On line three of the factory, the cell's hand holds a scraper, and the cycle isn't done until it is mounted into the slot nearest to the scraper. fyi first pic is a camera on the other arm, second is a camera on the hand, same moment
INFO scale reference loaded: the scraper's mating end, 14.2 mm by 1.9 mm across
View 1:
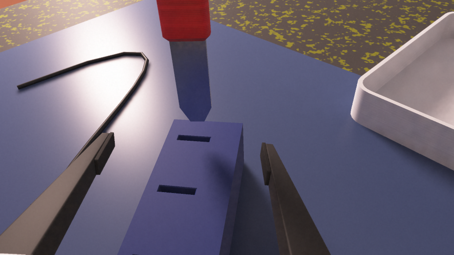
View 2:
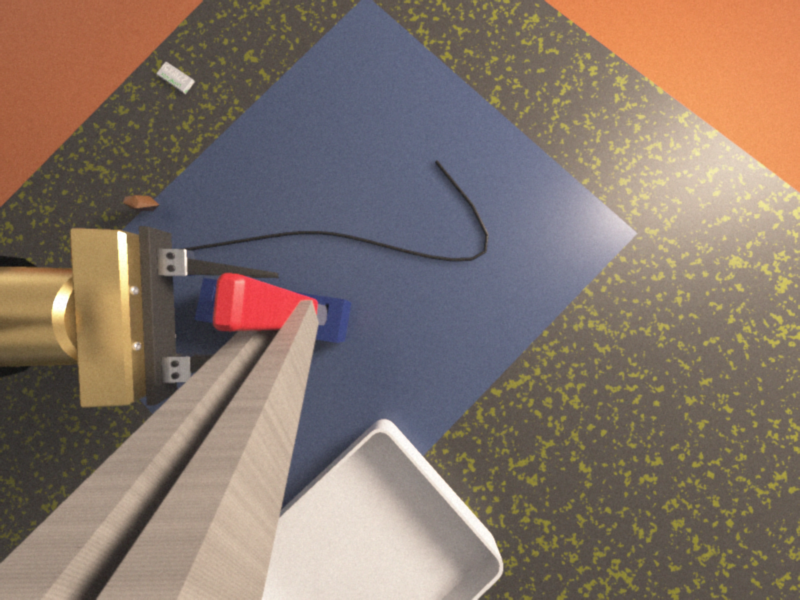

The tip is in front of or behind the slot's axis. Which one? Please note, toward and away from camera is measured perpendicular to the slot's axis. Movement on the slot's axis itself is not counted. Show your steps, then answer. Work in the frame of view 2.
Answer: View 2: tip at (326, 315), slot at (325, 313)
View 1: tip at (197, 120), slot at (193, 138)
Let g be the gap along the axis, d the offset away from view 2's camera, and s the offset downward in view 2
s ≈ 1.9 mm
In view 2 it looks -0.8 mm out along the axis: 0.3 g + 0.96 d - 0.01 s = -0.8
In view 1 it looks 7.7 mm out along the axis: 0.74 g - 0.63 d - 0.22 s = 7.7
Solving: g = 8.1 mm, d = -3.4 mm
Answer: In front
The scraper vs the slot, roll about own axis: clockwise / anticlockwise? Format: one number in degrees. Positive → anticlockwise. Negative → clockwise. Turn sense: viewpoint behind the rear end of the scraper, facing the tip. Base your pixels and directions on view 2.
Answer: 5
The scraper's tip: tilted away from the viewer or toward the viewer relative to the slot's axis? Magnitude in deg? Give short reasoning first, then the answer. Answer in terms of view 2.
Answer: If it were straight, the scraper would be seen about 17° from end-on
It's seen about 14° from end-on
Its rear end leans 17 - 14 = 3° toward the viewer, so its tip points away from the viewer
Answer: 3° away
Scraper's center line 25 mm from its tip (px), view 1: (191, 72)
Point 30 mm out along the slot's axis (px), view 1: (185, 84)
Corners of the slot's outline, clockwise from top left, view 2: (325, 303), (328, 304), (325, 323), (322, 322)
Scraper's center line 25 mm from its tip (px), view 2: (316, 314)
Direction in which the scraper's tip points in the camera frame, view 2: [-0.02, 0.07, 1.00]
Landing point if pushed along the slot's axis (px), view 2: (329, 316)
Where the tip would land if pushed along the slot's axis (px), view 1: (199, 133)
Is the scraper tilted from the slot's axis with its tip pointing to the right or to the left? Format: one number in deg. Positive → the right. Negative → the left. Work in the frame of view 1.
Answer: -1
